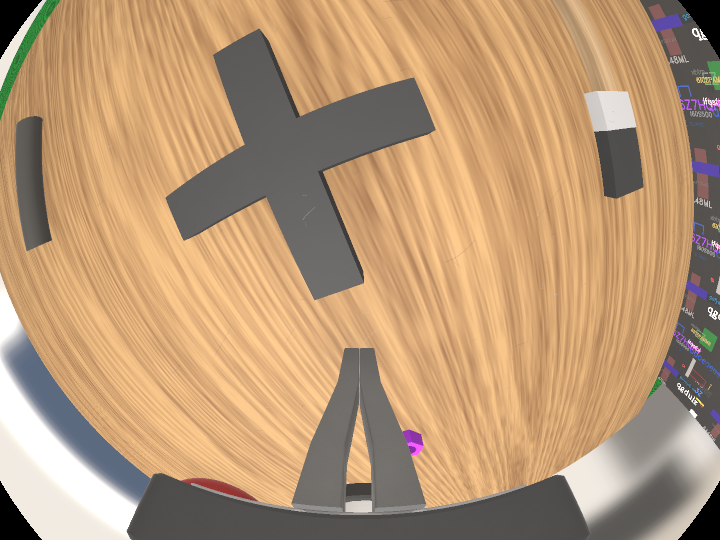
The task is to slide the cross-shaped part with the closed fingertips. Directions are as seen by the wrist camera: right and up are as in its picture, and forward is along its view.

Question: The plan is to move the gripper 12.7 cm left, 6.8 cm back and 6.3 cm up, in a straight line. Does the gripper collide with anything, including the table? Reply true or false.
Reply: false
